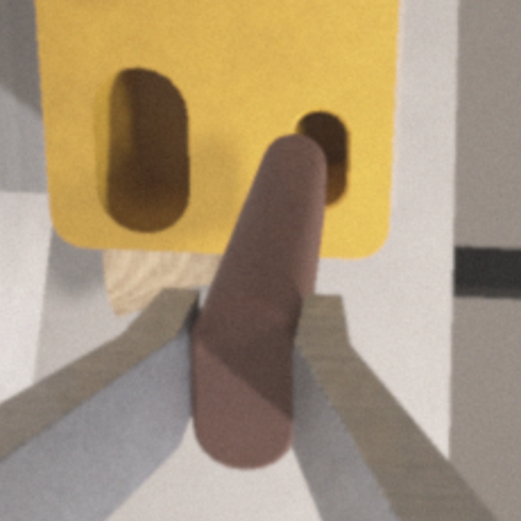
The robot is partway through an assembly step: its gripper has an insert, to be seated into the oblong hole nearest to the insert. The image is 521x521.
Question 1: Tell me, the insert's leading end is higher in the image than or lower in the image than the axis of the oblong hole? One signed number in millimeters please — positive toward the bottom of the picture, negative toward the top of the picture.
-2.1
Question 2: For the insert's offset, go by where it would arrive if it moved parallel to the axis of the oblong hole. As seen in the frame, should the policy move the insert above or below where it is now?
Below
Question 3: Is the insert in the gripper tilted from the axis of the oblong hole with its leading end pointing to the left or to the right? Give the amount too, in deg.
1.3° left
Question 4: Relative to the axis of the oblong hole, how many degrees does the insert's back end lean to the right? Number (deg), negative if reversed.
1.3
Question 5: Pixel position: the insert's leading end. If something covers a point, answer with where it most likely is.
(293, 188)
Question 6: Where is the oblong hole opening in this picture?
(319, 160)
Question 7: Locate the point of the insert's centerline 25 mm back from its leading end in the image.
(287, 216)
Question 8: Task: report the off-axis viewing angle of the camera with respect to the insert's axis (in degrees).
14.8
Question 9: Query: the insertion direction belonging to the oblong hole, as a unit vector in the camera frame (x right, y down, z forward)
[-0.01, -0.34, 0.94]
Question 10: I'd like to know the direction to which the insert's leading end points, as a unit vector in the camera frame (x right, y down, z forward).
[-0.04, -0.35, 0.94]
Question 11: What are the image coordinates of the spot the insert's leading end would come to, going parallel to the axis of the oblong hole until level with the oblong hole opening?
(306, 152)
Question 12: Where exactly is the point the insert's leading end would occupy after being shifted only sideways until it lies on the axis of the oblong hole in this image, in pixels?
(308, 197)
